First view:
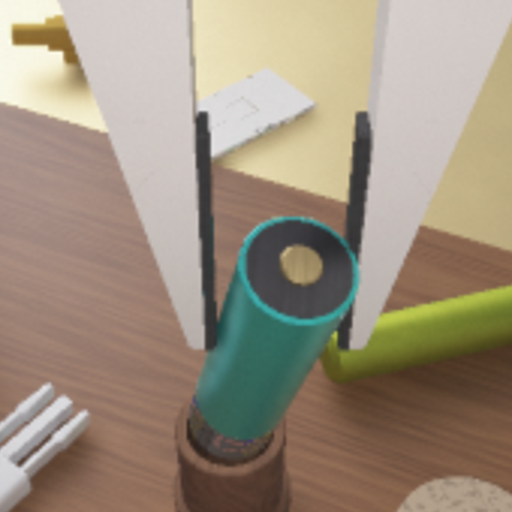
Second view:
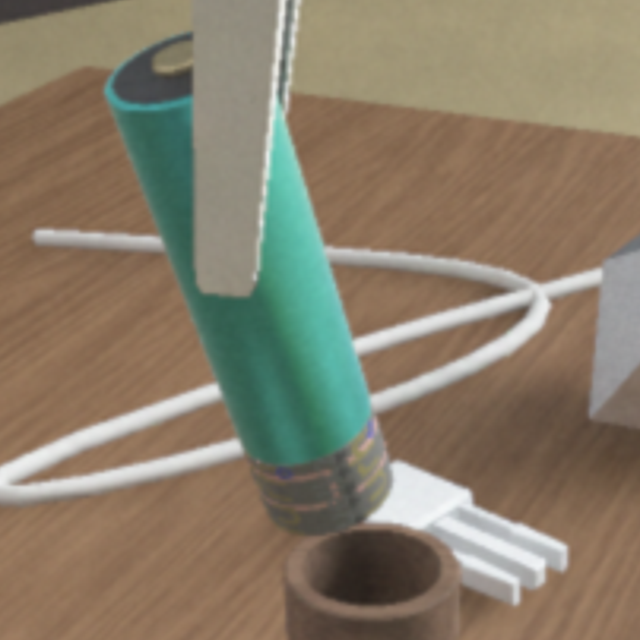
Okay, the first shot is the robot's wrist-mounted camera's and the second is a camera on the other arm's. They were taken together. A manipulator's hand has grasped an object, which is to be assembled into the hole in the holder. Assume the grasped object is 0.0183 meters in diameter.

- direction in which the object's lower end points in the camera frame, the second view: [0.27, 0.72, 0.64]
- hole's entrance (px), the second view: (371, 566)
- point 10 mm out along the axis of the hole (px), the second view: (371, 506)

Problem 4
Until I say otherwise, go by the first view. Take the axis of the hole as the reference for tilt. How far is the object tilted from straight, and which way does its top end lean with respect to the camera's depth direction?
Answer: 13.6 degrees, top end toward the camera

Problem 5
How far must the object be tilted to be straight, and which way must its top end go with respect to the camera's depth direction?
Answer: 13.6 degrees, top end away from the camera
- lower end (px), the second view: (329, 492)
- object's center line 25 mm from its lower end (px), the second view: (280, 349)

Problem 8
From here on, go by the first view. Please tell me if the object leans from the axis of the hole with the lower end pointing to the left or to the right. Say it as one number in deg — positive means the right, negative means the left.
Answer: -9.4
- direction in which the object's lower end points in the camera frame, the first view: [-0.17, 0.43, 0.89]
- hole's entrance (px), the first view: (230, 427)
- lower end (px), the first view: (231, 418)

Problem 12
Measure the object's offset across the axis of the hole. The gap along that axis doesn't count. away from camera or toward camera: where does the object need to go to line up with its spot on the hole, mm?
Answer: away from camera, 5.7 mm

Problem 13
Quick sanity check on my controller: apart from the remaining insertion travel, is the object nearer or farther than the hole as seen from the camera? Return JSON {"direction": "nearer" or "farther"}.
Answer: {"direction": "nearer"}
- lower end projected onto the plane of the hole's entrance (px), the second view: (331, 567)
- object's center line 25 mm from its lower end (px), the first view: (252, 372)
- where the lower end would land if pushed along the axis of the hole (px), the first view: (232, 449)

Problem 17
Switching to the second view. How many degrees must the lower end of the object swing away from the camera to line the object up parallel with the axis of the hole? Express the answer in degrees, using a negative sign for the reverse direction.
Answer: -9.5

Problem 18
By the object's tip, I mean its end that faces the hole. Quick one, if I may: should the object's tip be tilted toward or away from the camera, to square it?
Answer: Toward
